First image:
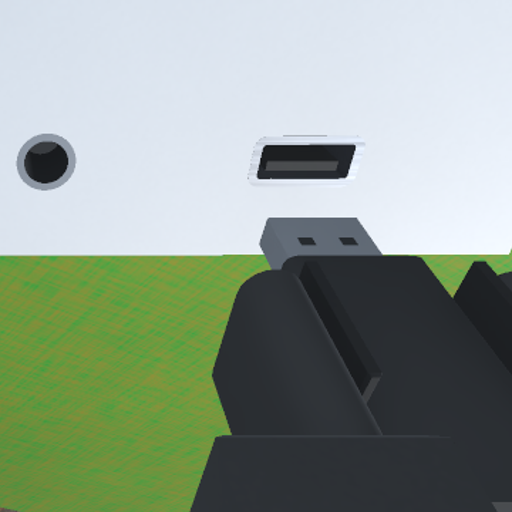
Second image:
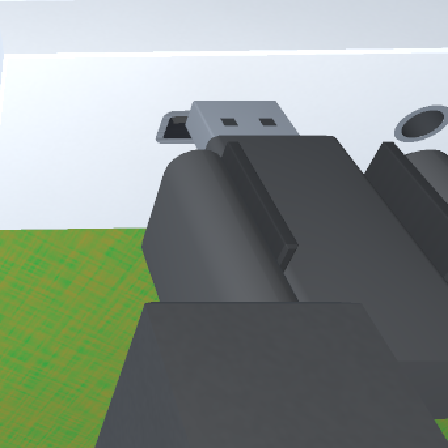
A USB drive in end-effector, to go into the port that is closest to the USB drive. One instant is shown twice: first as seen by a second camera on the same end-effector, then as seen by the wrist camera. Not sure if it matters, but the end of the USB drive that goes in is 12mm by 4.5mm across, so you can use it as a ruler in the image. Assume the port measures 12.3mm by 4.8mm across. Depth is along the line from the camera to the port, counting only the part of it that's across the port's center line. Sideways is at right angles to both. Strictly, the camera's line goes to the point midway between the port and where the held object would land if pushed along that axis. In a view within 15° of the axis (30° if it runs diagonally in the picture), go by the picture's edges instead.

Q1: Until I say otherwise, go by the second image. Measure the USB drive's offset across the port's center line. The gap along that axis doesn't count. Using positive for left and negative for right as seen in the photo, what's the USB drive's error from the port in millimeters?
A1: -4.0 mm
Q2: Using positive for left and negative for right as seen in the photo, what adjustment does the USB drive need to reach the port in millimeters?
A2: +4.0 mm
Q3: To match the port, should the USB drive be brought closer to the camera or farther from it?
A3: Farther
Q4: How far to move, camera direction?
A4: 6.6 mm away from the camera.
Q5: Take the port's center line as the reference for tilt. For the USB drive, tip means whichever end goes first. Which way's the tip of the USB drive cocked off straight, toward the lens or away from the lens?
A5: Away
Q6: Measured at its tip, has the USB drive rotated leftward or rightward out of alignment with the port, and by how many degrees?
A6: Leftward, 4°
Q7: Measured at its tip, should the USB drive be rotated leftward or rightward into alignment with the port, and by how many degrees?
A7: Rightward, 4°
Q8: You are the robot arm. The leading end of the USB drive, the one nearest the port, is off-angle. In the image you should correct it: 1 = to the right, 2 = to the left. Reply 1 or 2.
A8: 1
